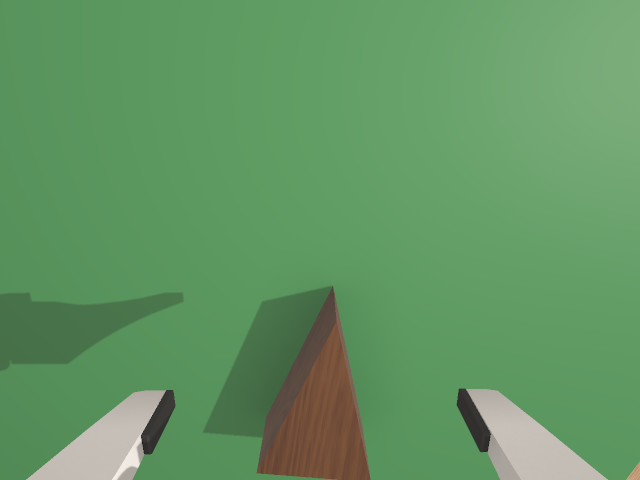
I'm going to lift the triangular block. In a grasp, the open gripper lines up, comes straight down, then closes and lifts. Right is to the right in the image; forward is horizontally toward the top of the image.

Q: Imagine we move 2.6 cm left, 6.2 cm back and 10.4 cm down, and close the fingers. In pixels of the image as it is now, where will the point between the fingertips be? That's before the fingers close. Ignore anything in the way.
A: [272, 359]

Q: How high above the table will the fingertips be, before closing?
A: 1.4 cm

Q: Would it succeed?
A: No.

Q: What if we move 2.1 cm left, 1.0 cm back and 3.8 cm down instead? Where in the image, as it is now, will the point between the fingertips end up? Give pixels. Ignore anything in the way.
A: [258, 348]

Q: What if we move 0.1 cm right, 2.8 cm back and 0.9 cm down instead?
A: [319, 450]
